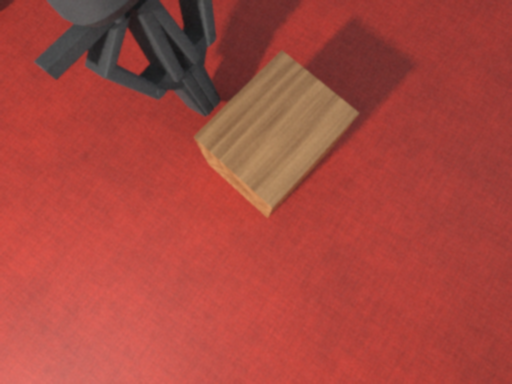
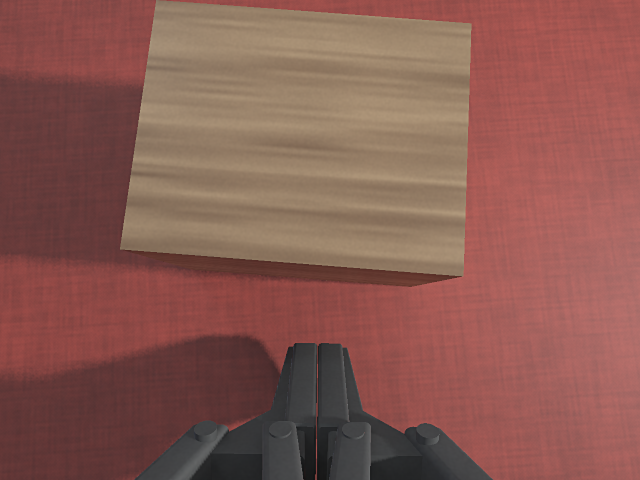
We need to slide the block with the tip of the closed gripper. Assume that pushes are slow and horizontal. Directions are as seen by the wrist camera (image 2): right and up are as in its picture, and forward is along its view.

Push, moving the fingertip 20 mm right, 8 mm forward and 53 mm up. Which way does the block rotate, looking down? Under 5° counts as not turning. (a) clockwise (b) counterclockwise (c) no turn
b
